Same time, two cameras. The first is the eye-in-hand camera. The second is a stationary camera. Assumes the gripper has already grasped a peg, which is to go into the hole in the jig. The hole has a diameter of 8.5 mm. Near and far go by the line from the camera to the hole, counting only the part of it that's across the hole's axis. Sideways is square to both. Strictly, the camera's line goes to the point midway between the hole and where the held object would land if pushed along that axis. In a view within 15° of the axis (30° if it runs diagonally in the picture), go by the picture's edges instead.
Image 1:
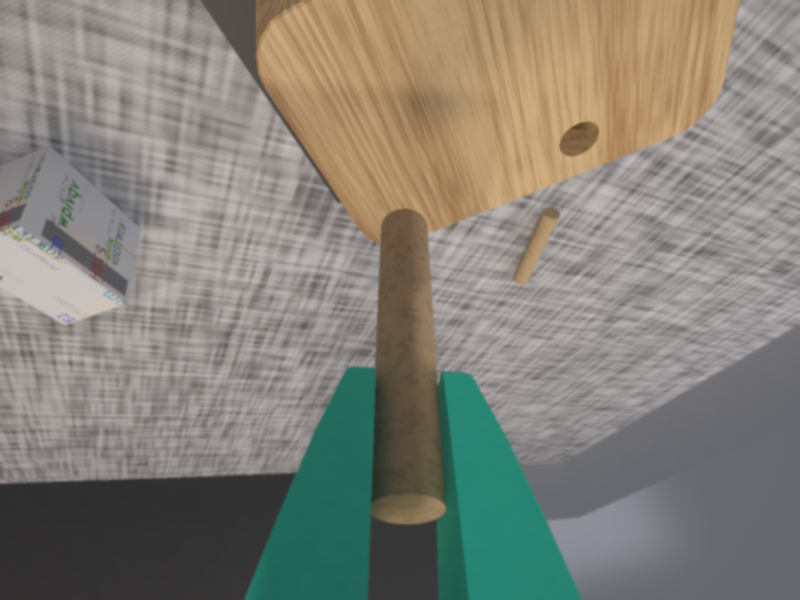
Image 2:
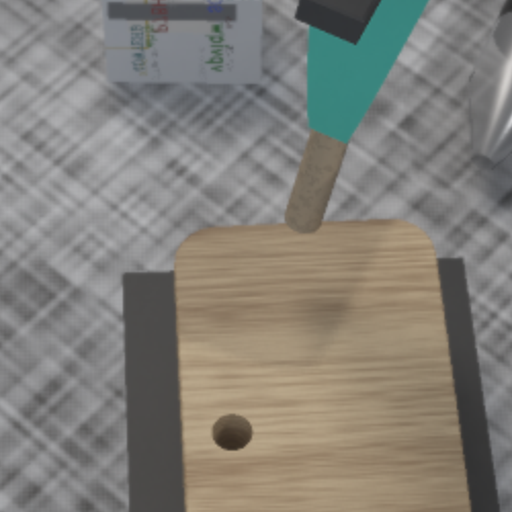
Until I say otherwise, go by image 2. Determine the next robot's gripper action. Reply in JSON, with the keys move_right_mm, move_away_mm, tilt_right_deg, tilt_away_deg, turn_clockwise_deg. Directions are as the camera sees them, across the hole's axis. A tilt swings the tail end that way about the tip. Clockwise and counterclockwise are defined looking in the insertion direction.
{"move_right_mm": -13.2, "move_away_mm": -39.4, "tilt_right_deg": -10, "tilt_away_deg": -8, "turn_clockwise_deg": 0}
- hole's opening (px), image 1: (579, 139)
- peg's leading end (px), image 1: (404, 227)
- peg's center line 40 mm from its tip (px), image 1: (406, 441)
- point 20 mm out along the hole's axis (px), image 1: (621, 203)
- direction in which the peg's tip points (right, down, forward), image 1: [0.00, -0.72, 0.70]
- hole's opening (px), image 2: (232, 432)
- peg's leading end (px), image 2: (302, 219)
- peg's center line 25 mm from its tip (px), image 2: (328, 139)
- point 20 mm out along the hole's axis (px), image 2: (232, 385)
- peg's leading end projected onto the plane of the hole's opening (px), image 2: (299, 273)
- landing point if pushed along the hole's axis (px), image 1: (384, 151)
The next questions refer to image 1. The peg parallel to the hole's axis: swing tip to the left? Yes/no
yes
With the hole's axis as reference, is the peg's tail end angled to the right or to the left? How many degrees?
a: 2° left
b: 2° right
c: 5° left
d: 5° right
c
